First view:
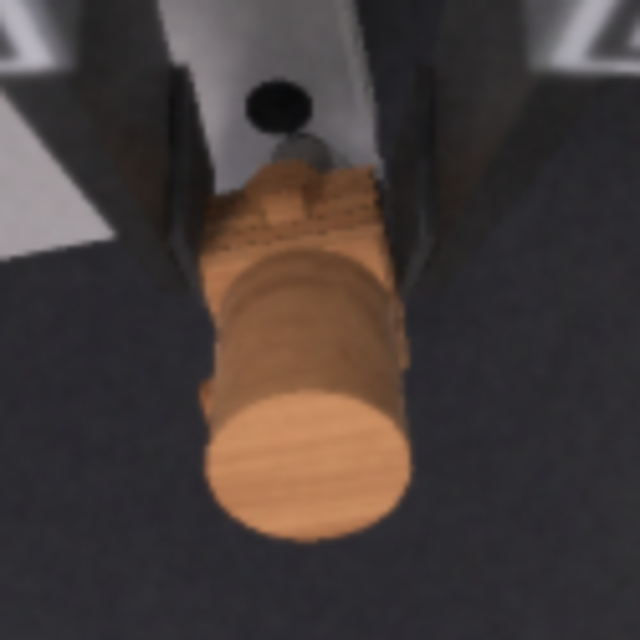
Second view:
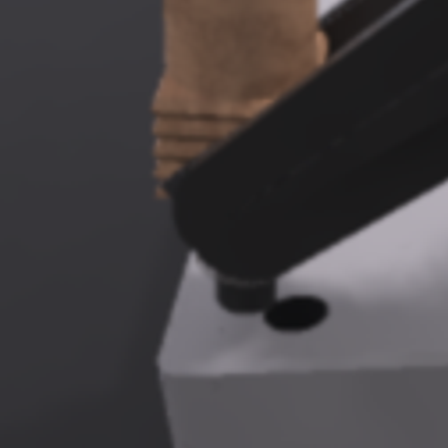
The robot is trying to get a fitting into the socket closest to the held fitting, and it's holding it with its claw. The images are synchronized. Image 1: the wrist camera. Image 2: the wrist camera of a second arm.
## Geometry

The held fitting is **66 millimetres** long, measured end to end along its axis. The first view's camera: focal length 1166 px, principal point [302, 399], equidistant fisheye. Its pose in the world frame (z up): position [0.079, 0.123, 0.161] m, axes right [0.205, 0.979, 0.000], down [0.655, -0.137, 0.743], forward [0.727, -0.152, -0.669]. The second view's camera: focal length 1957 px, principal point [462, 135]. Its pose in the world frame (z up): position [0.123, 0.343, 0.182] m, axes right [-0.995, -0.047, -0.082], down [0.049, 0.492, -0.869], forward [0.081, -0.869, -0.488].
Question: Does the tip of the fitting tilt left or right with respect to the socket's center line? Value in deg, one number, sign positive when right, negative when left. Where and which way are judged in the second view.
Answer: -7

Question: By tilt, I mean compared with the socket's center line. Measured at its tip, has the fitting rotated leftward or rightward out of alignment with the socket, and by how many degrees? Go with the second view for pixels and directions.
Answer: Leftward, 7°

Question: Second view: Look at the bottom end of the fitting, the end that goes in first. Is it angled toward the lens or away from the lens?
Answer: away

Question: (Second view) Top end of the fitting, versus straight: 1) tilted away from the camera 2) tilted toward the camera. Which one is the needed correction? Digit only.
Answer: 1

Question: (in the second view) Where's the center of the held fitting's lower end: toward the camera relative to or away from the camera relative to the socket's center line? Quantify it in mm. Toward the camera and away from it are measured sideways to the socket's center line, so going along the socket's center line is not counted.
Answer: toward, 0.6 mm

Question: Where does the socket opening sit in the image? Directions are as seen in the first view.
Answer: [278, 108]

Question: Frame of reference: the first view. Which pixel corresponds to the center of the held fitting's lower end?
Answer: [302, 159]

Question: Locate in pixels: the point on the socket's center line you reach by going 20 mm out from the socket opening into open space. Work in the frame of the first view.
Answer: [276, 190]

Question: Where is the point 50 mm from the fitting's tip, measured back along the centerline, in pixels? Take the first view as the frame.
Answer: [307, 372]

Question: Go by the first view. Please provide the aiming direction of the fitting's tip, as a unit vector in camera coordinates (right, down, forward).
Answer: [-0.01, -0.65, 0.76]

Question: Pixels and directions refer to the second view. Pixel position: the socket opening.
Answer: [296, 313]

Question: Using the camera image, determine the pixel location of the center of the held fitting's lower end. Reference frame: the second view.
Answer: [246, 297]

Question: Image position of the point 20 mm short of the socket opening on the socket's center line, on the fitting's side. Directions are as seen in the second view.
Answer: [279, 200]

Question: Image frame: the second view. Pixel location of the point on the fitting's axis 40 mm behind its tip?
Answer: [242, 65]

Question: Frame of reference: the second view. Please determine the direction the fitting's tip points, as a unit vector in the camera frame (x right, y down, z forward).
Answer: [-0.04, 0.85, 0.53]

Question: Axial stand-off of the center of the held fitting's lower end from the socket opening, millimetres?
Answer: 4.7 mm

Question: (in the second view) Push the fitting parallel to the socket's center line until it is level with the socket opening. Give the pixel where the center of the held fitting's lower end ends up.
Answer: [250, 323]

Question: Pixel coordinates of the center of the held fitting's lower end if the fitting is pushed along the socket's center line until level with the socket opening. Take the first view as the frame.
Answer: [302, 141]

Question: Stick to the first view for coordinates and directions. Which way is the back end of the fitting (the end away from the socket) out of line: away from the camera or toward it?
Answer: Toward it

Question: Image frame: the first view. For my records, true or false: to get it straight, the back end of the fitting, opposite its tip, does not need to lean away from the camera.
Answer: False

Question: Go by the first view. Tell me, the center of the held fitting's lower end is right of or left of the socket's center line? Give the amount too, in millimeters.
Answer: right, 3.6 mm

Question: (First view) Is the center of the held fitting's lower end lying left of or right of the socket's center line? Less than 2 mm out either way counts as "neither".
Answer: right
